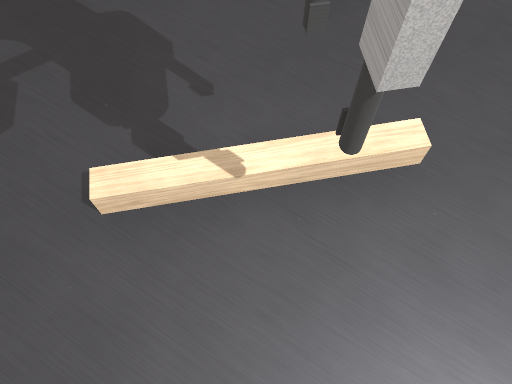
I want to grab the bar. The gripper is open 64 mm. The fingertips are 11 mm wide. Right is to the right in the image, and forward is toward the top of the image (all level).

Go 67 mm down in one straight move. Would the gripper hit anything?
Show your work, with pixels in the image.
Path of the gripper's tip: (329, 79) to (314, 148)
Height above the table: 128 mm to 62 mm
Nothing is in the way.
Answer: No.
